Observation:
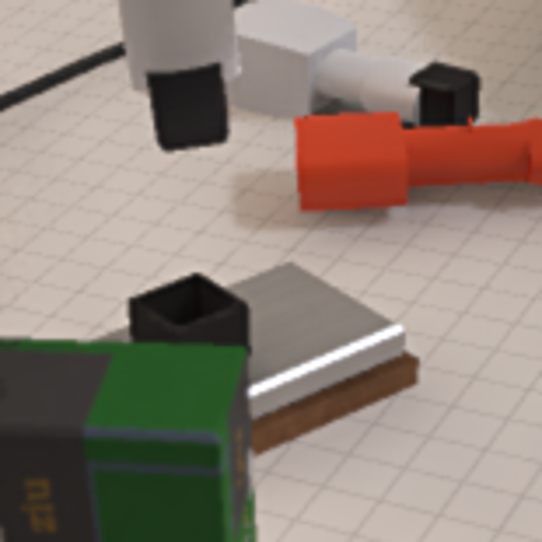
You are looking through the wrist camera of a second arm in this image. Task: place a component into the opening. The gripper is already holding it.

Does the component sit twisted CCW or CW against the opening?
It sits twisted 34° CW.
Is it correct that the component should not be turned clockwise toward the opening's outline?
Yes
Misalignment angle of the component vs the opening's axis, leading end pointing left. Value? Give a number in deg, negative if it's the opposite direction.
-4
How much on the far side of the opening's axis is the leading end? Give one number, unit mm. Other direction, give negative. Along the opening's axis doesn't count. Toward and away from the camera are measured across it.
-3.7
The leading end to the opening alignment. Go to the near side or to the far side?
Far side
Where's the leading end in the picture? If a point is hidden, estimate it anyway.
(194, 135)
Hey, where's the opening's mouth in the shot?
(187, 301)
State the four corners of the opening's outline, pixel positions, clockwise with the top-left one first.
(135, 299), (196, 275), (240, 302), (177, 328)
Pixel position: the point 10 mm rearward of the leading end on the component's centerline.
(184, 65)
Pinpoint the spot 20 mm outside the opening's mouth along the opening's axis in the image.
(178, 178)
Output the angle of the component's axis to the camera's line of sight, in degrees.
69
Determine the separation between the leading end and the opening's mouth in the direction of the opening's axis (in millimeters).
27.9
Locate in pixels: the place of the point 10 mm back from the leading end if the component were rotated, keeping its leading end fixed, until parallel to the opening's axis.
(189, 65)
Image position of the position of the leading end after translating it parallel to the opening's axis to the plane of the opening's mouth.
(205, 311)
